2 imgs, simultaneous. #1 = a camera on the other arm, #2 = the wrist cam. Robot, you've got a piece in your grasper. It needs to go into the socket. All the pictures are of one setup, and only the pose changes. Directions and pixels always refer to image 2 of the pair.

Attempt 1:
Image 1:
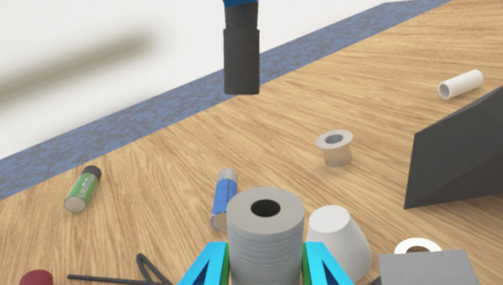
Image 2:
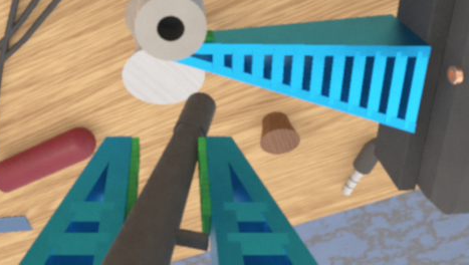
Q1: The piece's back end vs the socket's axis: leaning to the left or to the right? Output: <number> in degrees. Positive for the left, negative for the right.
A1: 15
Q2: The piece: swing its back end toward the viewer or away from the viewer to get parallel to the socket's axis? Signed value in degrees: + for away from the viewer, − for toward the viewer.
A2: 1
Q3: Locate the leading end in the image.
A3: (201, 104)
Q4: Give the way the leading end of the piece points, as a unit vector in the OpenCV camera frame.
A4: [0.26, -0.38, 0.89]
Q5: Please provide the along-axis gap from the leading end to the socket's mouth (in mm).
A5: 29

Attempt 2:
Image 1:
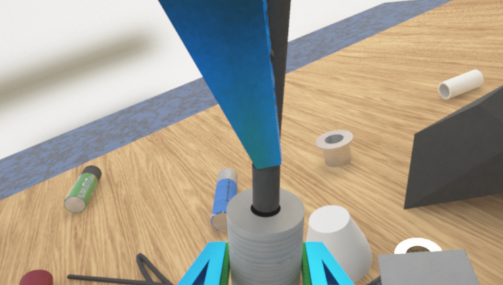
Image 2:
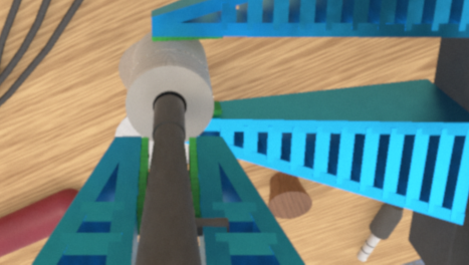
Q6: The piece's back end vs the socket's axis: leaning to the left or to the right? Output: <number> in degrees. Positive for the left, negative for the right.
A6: 0
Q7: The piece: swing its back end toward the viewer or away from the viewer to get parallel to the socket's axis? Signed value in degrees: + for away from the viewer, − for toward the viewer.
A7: 0
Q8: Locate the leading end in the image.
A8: (169, 107)
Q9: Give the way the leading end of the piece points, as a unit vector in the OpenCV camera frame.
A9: [0.00, -0.33, 0.94]
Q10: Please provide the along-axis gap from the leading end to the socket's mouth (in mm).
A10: 1
